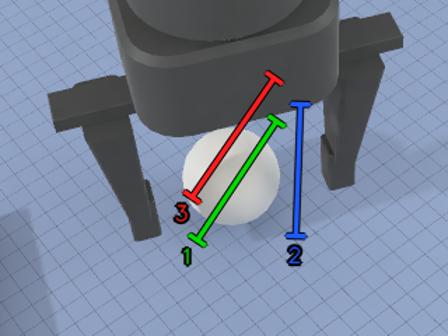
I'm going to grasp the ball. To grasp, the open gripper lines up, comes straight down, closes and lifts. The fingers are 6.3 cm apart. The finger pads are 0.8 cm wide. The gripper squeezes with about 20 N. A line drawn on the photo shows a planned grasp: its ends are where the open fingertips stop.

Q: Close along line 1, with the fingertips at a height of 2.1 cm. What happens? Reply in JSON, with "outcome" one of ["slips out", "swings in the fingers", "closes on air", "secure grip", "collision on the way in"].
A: {"outcome": "secure grip"}
